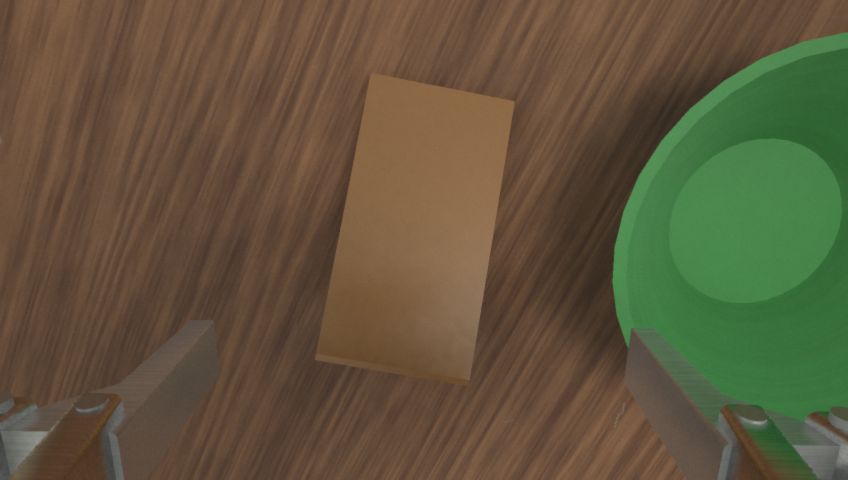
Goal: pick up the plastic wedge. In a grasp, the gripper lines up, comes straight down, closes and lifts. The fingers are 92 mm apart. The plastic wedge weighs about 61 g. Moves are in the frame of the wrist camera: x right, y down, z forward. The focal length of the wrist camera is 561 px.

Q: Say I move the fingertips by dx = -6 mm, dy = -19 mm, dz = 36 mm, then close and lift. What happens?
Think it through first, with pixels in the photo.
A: Open fingertips: (240, 257) and (560, 263)
Their height above the table: 23 mm
Way in: clear.
The fingers overlap it by 5 mm from their tips.
Width at the pads: 44 mm
Once gripped, the pads press on it about 15° from head-on.
Weight: about 61 g
Center of mass: (412, 254), 4 mm horizontally from the middle of where it's gripped
The pads can hold that.
Answer: It's held firmly, and lifts cleanly.

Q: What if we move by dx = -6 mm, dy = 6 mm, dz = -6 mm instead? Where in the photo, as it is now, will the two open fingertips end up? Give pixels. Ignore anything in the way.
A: (179, 383) and (609, 391)

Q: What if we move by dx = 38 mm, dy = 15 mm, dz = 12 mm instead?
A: (390, 401) and (765, 408)

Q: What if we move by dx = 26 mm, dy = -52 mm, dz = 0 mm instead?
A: (330, 115) and (741, 122)
